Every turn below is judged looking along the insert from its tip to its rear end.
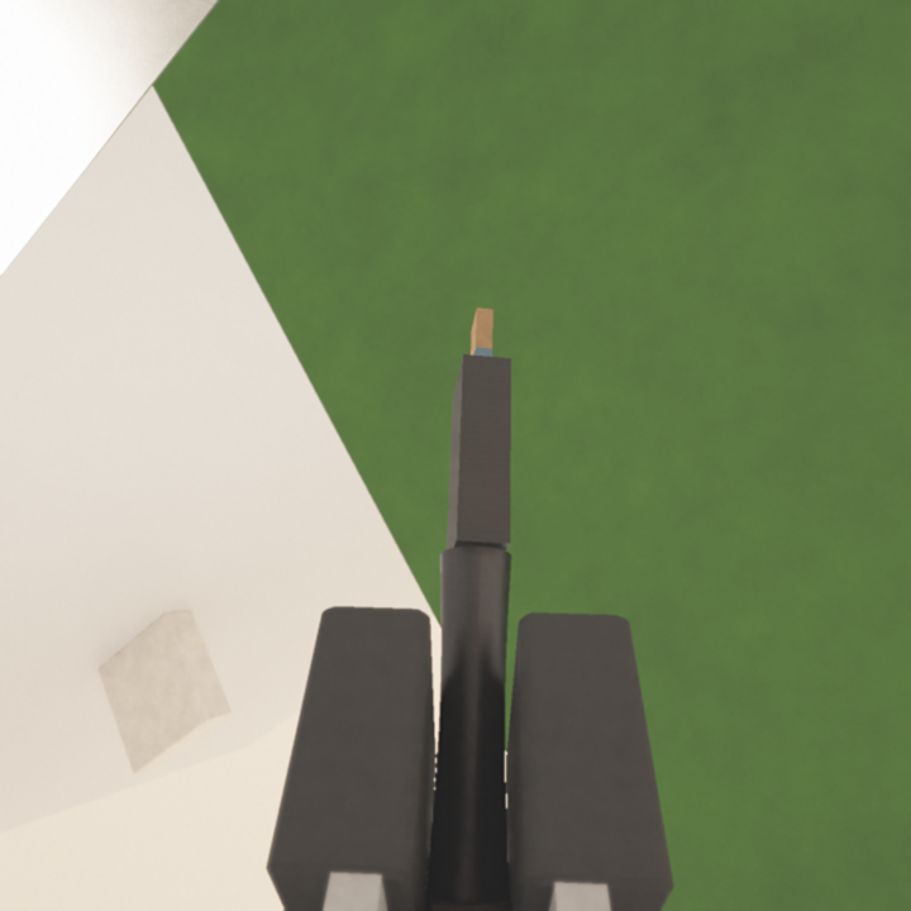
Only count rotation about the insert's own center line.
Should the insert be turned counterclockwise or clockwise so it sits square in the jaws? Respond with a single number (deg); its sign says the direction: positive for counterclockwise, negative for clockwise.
-7
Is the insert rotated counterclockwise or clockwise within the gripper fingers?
Counterclockwise
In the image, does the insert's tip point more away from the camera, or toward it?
Away
